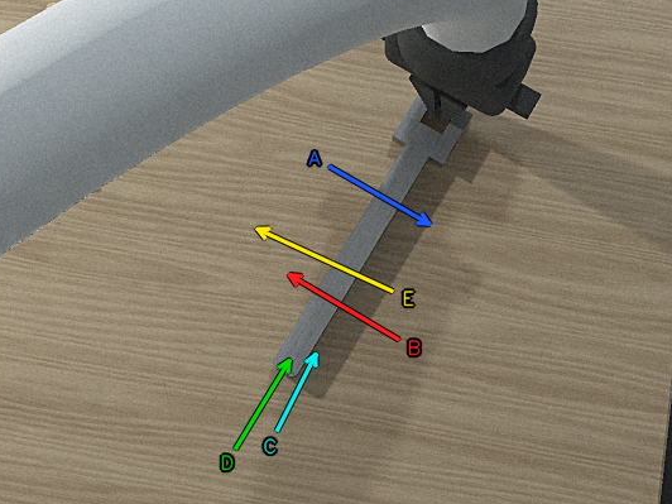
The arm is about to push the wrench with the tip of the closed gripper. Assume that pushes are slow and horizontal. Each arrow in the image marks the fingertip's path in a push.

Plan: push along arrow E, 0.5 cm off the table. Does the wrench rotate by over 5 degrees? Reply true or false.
true
